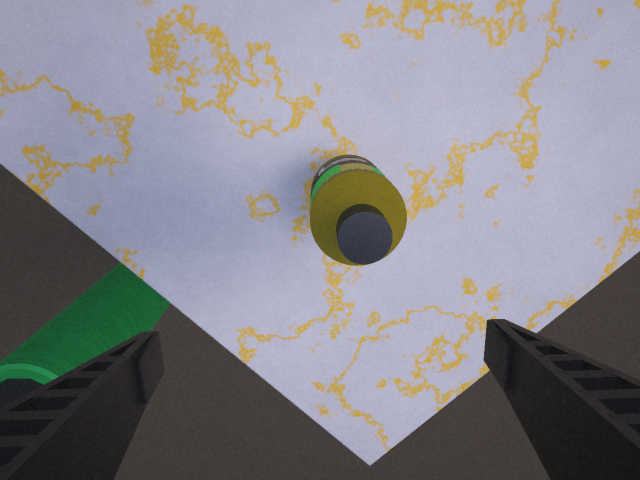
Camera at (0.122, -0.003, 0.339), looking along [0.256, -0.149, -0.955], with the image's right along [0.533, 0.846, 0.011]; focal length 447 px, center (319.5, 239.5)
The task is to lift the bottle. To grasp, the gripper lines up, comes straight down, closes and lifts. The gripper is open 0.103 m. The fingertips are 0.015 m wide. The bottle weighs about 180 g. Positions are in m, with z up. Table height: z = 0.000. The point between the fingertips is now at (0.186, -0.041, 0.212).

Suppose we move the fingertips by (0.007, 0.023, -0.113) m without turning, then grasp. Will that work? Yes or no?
Yes
